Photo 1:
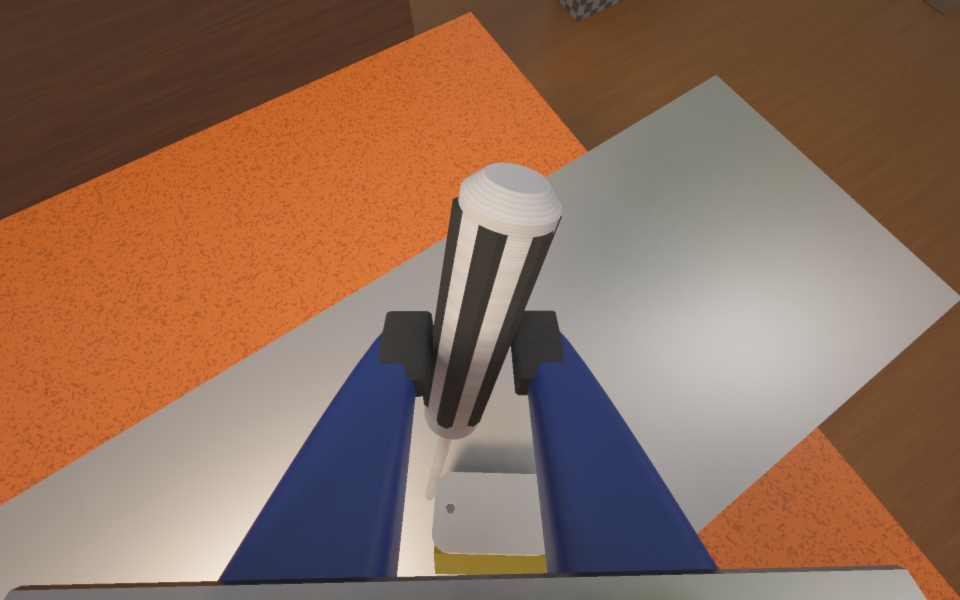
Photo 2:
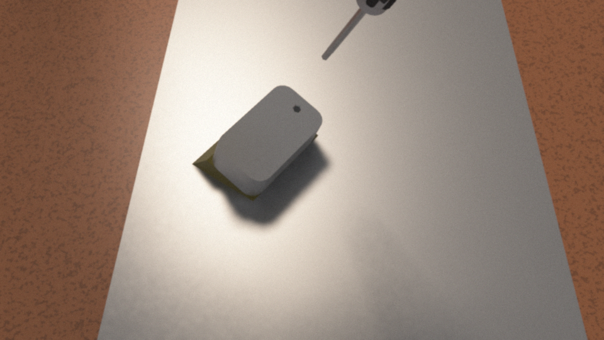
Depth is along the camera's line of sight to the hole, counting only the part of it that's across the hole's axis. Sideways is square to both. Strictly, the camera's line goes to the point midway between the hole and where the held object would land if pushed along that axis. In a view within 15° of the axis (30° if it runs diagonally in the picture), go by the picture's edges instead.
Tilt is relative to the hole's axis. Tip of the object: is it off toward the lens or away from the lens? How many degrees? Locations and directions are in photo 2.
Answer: Away from the lens, 12°
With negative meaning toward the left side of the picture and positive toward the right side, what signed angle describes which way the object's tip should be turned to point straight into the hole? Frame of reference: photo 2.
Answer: +6°
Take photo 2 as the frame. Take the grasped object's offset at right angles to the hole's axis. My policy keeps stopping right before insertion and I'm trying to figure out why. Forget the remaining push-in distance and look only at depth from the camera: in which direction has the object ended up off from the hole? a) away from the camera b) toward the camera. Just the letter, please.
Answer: a
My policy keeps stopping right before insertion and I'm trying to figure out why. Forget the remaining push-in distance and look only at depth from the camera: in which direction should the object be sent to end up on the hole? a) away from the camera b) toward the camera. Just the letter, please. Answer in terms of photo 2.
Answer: b
